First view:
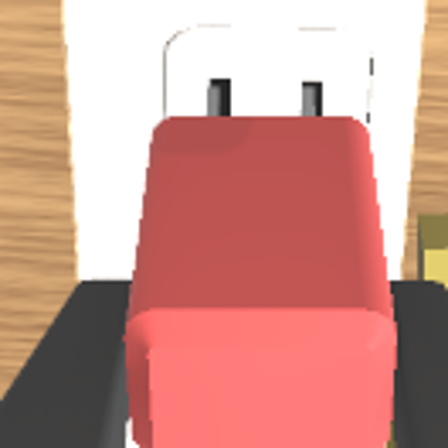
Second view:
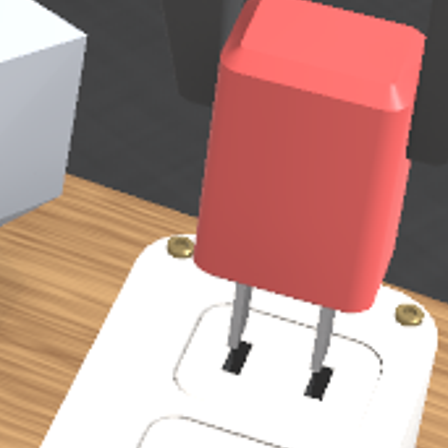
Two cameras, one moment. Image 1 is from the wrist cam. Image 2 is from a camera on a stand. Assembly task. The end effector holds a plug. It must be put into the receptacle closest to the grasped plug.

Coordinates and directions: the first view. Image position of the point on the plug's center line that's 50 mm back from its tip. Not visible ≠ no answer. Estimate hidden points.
x=260, y=342
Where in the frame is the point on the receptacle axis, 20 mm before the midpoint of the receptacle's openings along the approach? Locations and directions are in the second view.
x=295, y=270
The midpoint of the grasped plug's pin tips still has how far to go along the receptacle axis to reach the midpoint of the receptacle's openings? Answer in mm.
3.0 mm
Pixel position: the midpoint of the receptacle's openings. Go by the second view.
x=278, y=369
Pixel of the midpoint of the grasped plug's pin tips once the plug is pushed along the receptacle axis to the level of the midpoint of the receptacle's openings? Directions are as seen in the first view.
x=260, y=95
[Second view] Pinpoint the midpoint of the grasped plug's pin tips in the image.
x=277, y=348
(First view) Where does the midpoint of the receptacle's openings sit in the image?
x=265, y=103
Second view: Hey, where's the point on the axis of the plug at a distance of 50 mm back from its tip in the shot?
x=320, y=90
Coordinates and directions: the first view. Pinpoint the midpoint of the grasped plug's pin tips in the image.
x=260, y=106
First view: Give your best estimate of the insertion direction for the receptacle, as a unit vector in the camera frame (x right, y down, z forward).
[0.01, -0.53, 0.85]
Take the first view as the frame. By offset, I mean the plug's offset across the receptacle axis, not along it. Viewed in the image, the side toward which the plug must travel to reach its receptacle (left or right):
Right
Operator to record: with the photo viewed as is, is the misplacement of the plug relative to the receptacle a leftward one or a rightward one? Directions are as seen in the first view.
Leftward
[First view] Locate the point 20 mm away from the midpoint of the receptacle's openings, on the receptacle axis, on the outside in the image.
x=267, y=181
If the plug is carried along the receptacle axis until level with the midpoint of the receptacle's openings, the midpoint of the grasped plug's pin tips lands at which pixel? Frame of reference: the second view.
x=275, y=362
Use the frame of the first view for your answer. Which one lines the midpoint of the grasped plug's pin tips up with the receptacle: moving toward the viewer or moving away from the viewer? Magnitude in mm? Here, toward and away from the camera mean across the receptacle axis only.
Away, 1.3 mm
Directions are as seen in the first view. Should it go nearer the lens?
No
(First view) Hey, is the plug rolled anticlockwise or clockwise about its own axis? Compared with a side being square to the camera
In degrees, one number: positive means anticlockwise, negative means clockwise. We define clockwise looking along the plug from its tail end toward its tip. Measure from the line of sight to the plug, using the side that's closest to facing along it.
0
